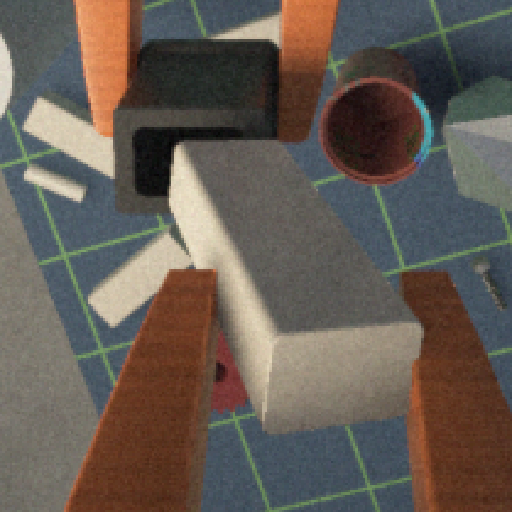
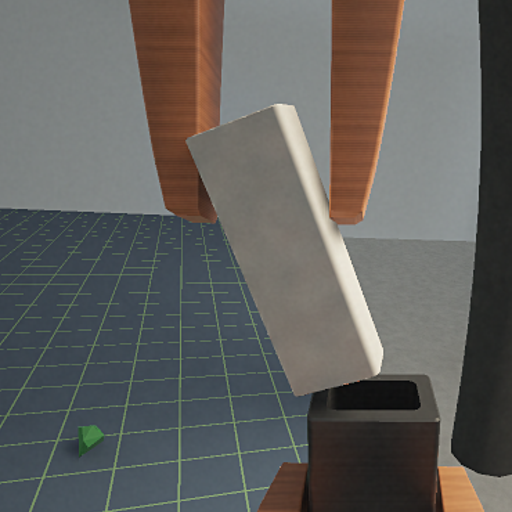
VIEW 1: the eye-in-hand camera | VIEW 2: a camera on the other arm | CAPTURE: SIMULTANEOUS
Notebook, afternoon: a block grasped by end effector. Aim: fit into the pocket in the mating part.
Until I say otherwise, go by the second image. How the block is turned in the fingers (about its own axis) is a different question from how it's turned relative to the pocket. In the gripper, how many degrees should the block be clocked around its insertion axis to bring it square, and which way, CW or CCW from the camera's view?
7° CCW
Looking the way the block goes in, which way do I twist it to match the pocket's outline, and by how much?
Counterclockwise, 7°
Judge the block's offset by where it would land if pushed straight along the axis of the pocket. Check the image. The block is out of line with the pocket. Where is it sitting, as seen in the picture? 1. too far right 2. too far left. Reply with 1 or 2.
2
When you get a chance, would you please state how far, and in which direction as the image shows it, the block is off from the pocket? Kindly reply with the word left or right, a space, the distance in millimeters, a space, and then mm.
left 6.4 mm
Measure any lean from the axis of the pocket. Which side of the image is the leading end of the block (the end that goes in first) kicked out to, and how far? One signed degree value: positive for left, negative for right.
-20°
